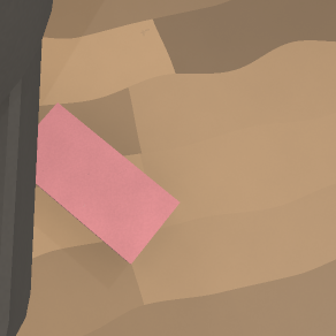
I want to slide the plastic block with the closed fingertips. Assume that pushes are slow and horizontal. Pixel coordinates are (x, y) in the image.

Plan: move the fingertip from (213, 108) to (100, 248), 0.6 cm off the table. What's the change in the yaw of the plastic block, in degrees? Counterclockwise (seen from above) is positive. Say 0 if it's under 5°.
-54
